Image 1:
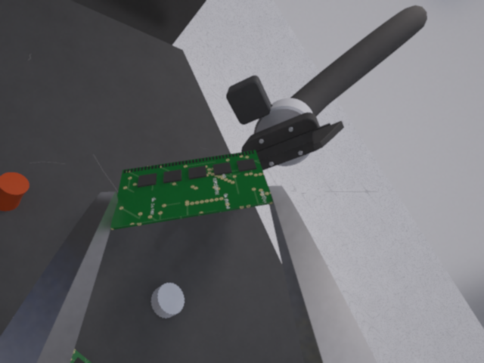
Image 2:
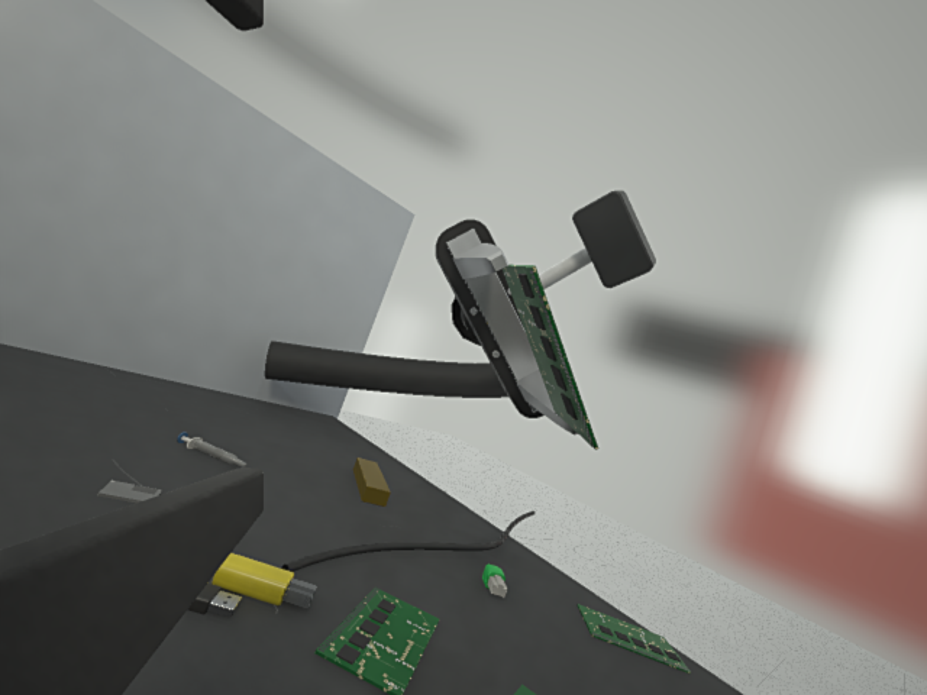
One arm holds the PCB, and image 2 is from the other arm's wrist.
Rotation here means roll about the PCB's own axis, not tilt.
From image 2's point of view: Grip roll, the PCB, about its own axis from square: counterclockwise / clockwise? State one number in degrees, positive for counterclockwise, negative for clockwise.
-5

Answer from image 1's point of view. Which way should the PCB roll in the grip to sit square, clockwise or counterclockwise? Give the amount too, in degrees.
Clockwise, 5 degrees

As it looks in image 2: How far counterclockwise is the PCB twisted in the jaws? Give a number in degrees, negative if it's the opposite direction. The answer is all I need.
-5

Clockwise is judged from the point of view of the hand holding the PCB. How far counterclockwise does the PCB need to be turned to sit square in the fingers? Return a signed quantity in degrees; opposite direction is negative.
-5

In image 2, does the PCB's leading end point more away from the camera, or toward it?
Toward
